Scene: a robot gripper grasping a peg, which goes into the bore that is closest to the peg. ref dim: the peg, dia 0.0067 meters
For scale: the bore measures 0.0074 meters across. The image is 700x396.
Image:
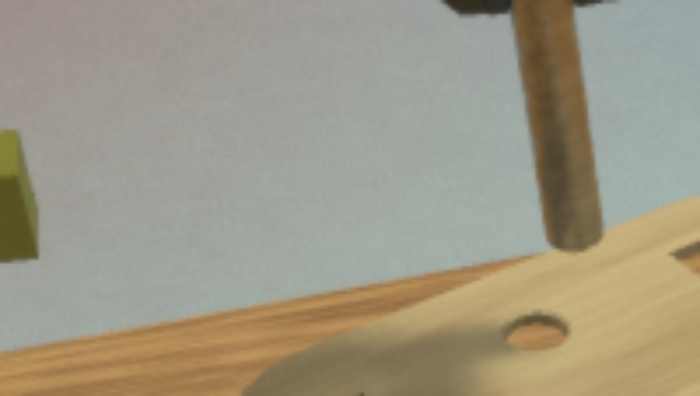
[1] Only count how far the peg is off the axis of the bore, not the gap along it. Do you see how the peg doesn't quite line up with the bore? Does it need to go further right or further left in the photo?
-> It needs to go further left.
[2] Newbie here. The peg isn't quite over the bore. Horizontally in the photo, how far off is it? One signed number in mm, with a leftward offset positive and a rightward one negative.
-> -4.8 mm
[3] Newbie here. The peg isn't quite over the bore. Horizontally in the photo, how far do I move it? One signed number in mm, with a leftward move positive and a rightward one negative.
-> +4.8 mm
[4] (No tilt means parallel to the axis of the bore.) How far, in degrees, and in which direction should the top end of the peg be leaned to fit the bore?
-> 6° to the right
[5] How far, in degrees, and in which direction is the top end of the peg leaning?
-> 6° to the left
